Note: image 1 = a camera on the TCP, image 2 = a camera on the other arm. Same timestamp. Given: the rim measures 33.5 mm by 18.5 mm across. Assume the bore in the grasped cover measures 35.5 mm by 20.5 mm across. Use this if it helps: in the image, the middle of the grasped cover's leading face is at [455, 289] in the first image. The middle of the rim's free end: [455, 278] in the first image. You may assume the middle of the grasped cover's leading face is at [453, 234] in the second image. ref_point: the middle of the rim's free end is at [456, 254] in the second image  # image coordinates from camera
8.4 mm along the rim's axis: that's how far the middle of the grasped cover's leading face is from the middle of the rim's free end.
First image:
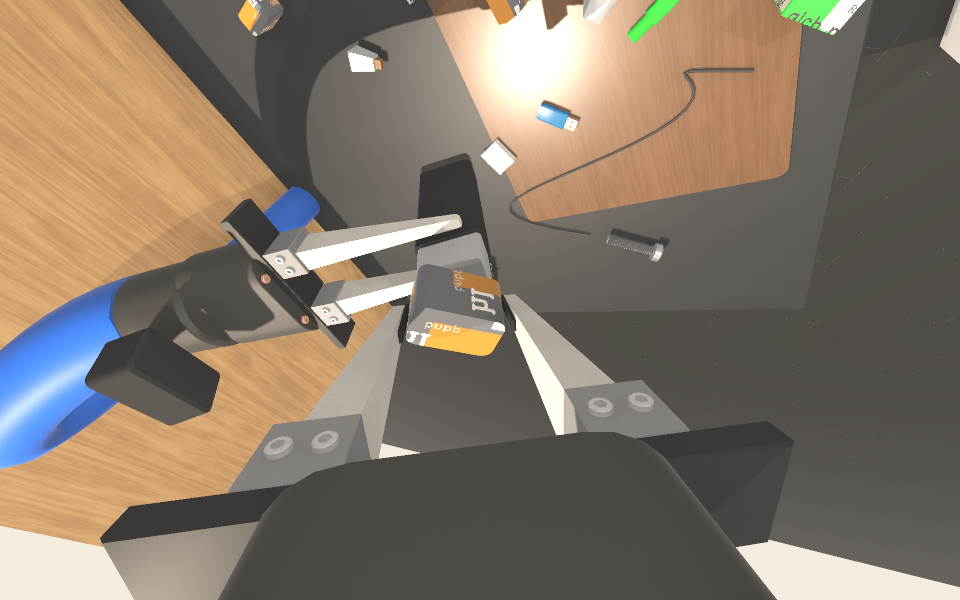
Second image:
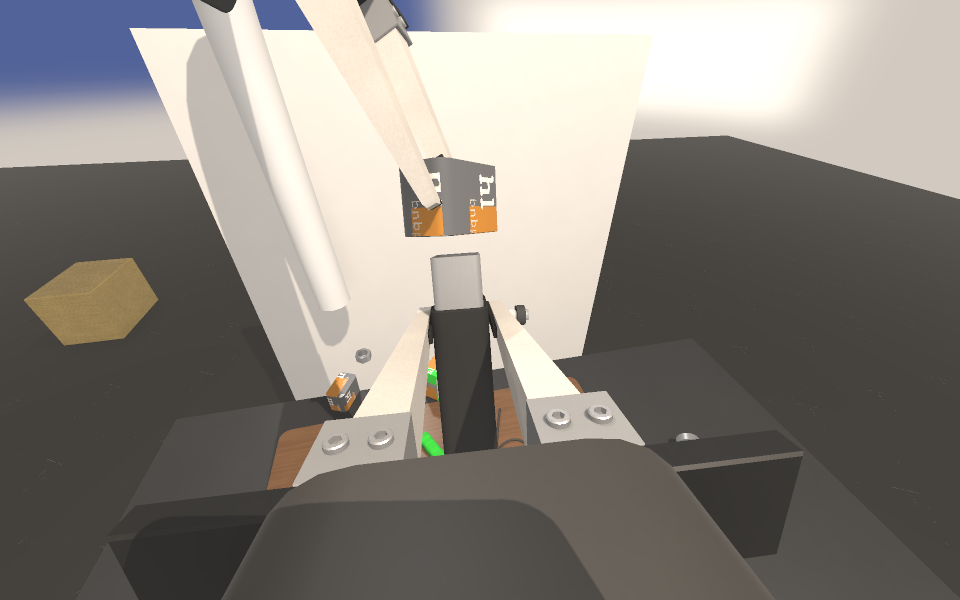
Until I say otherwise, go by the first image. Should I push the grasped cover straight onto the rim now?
No. Tilt the grasped cover's tail end 3° right and 2° toward the camera, pivoting on its leading end. Turn it 35° counterclockwise, as seen from its tail end. Then guide it straight on.

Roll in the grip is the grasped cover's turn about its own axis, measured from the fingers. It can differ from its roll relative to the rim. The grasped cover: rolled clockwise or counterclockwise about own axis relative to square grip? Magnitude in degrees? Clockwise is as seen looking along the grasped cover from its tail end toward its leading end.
clockwise, 21°

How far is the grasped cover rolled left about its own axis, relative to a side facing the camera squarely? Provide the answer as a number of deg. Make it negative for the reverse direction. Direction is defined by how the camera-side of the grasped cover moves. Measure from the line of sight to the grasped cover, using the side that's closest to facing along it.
-17
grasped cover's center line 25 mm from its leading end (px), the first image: [455, 331]
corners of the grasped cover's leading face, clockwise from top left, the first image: [420, 261], [502, 281], [485, 314], [409, 298]
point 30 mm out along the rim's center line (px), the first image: [457, 324]
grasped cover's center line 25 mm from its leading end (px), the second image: [449, 169]
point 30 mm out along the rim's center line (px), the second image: [450, 178]
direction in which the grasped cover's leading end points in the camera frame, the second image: [0.04, 0.98, 0.21]
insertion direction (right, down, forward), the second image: [0.07, 0.98, 0.16]
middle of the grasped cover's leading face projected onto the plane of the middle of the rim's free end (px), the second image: [455, 254]
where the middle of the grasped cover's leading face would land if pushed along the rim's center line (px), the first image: [454, 278]

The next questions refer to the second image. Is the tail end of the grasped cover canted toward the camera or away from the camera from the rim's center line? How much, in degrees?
toward, 3°

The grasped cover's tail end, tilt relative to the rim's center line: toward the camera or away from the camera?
toward
